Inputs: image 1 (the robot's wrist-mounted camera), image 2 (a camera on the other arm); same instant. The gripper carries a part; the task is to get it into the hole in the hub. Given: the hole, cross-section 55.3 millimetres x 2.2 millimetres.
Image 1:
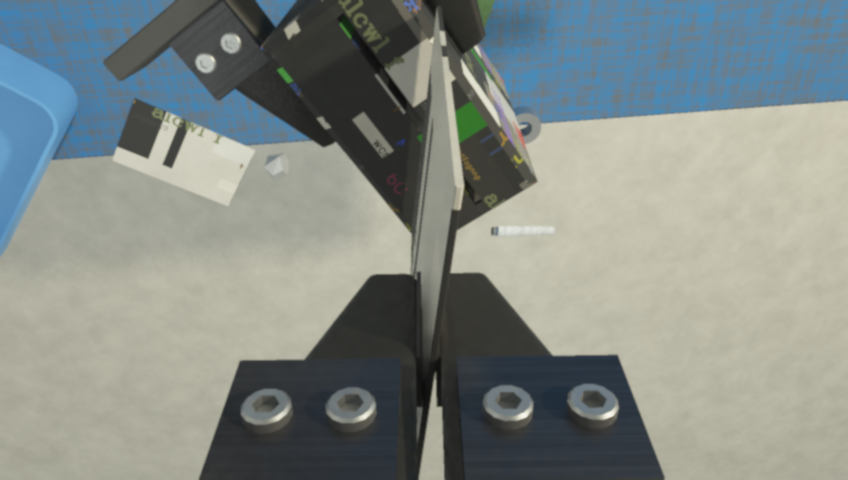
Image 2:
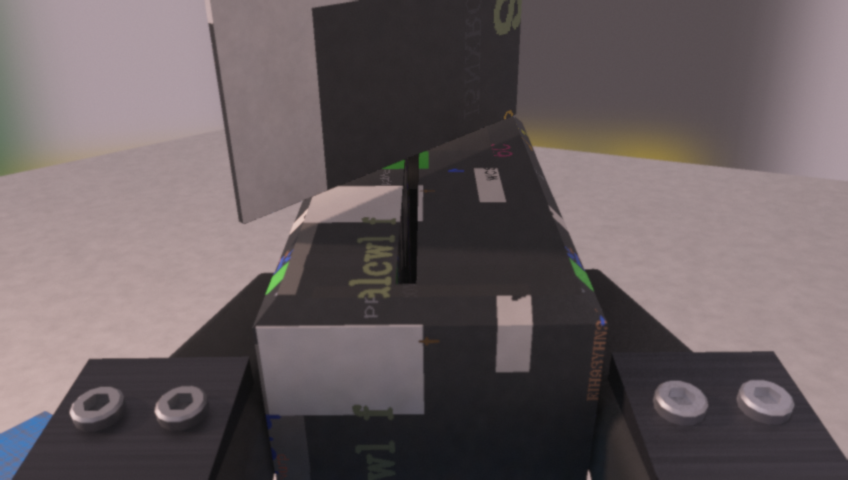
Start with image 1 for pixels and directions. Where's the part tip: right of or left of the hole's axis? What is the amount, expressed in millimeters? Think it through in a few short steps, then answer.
Tip at (425, 126), hole at (414, 116)
Gap along the axis ≈ 2.0 mm
Pushed straight in, it lands at (425, 123)
Its miss has a component of 10.7 px right
Scale that way ≈ 4.31 px/mm
Offset = 10.7 / 4.31 = 2.5 mm
So: 2.5 mm right
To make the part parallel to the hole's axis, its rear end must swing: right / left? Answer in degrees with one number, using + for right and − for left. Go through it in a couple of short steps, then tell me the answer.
Tip at (425, 126)
50 mm back along its center line: (426, 236)
If it were straight, that would be at (426, 236)
The difference has a component of 0.0 px left
At about 6.01 px/mm, that's 0.0 / 6.01 = 0.0 mm
Its rear end leans asin(0.0 / 50) = 0° that way
So: 0
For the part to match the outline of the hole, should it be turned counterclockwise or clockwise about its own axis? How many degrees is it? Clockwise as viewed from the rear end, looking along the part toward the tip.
41° counterclockwise
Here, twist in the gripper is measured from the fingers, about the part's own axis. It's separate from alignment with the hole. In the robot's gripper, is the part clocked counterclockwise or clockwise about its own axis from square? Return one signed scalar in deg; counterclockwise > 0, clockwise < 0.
-7
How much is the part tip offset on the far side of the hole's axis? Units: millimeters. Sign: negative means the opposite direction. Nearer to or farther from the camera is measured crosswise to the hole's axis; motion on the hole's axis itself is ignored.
1.7
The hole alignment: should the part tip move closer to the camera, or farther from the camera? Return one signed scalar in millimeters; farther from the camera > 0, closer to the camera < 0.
-1.7
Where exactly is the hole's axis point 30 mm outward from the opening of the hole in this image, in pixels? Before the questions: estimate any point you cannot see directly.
(413, 171)
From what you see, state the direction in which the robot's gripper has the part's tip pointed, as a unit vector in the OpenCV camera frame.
[0.00, -0.51, 0.86]
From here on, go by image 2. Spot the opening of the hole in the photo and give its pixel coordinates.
(410, 180)
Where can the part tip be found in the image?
(403, 159)
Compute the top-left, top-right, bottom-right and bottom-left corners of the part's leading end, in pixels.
(249, 219), (506, 116), (511, 117), (253, 221)
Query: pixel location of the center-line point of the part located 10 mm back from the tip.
(401, 88)
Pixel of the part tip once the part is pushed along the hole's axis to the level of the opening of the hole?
(403, 172)
